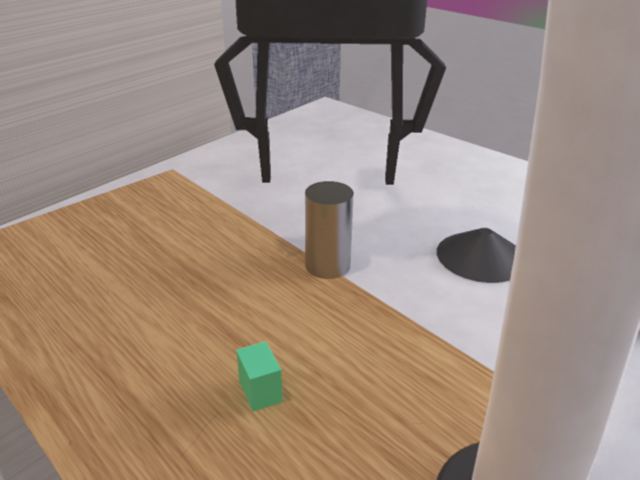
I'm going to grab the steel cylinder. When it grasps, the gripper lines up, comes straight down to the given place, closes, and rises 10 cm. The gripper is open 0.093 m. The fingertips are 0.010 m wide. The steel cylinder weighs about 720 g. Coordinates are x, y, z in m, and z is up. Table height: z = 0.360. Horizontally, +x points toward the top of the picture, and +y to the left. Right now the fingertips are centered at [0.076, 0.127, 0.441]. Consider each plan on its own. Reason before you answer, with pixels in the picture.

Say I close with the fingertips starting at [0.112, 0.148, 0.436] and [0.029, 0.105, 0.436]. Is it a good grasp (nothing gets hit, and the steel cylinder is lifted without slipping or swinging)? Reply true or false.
Open fingertips: [303, 167] and [357, 216]
Their height above the table: 0.076 m
Way in: clear.
Between the pads: nothing. They close 0.003 m short of it.
Answer: false

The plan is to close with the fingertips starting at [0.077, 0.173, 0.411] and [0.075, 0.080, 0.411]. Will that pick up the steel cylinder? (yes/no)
Open fingertips: [272, 212] and [382, 213]
Their height above the table: 0.051 m
Way in: clear.
The fingers overlap it by 0.022 m from their tips.
Width at the pads: 0.039 m
Once gripped, the pads press on it head-on.
Weight: about 720 g
Center of mass: [328, 230], 0.004 m horizontally from the middle of where it's gripped
The pads can hold that.
Answer: yes
